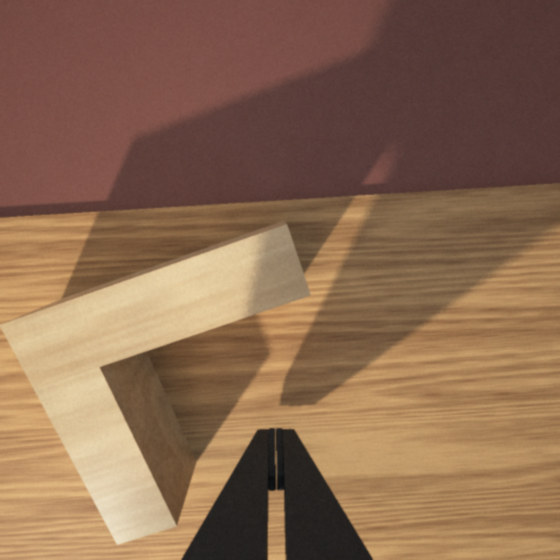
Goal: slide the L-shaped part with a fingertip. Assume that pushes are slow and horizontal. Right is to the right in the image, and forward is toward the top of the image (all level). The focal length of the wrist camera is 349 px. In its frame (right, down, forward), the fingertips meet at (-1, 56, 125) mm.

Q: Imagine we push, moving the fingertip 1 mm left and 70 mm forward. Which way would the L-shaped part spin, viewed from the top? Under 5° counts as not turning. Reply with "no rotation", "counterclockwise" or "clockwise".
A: counterclockwise

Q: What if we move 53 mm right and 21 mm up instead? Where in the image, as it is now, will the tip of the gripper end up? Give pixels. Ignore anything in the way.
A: (451, 480)

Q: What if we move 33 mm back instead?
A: (275, 513)

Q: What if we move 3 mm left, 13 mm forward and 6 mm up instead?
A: (266, 412)
